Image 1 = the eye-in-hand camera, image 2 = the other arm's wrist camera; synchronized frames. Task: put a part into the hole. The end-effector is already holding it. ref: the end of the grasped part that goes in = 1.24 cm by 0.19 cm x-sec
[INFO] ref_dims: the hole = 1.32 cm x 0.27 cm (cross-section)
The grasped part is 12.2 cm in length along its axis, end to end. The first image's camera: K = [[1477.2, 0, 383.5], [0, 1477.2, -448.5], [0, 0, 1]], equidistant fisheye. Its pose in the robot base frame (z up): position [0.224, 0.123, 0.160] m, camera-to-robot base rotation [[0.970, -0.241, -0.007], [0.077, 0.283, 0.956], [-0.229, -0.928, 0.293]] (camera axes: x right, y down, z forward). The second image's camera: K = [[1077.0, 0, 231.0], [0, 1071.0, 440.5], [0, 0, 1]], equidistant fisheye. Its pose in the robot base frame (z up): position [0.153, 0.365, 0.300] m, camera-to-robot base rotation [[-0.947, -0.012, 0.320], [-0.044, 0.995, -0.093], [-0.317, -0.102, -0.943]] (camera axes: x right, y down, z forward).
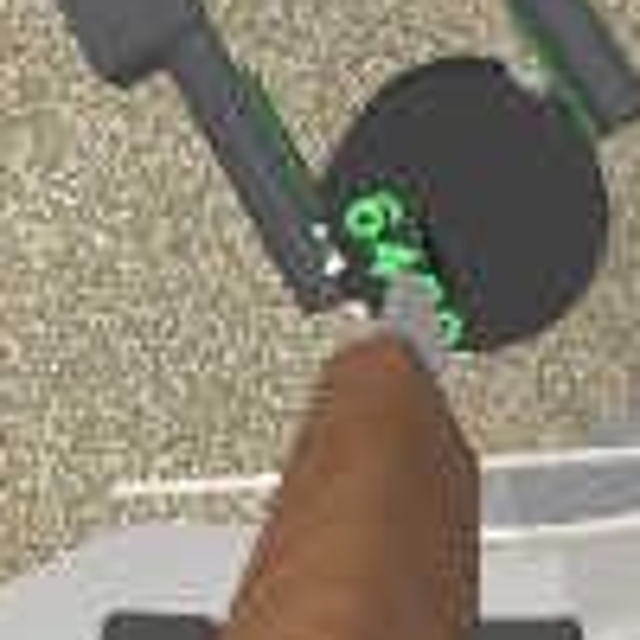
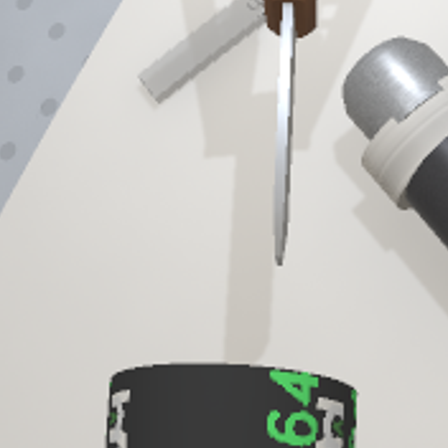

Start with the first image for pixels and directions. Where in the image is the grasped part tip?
(424, 294)

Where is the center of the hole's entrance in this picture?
(432, 254)

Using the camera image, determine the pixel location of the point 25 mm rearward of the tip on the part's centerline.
(415, 348)

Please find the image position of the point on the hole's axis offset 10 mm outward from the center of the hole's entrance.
(429, 270)

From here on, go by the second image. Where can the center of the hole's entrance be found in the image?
(271, 392)

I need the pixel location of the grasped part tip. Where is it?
(278, 261)

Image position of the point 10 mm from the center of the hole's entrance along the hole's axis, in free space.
(274, 336)

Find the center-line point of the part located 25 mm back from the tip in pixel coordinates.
(284, 133)

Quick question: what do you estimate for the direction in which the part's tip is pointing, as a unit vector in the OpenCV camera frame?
[-0.06, 0.99, -0.13]

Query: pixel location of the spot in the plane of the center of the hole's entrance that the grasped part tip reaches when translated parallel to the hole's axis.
(272, 392)

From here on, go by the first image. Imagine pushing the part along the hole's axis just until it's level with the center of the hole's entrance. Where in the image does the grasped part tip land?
(431, 254)

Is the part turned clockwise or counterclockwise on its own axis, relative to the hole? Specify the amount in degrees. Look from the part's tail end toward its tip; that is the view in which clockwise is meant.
0.0 degrees

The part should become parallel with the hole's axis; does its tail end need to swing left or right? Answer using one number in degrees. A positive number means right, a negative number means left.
0.0

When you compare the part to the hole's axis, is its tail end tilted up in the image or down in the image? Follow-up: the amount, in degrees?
0.1 degrees down

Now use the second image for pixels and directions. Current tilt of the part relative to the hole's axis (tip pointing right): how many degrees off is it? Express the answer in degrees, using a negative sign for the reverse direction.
0.0
